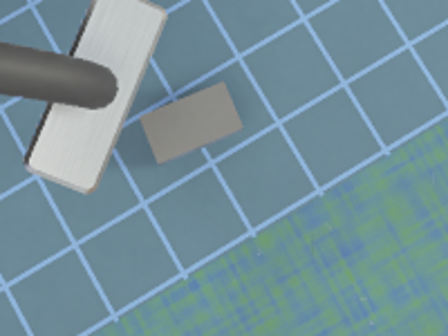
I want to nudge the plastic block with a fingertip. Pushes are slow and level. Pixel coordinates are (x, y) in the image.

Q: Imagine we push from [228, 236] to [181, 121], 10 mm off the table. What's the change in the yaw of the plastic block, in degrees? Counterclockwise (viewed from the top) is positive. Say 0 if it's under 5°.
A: -34
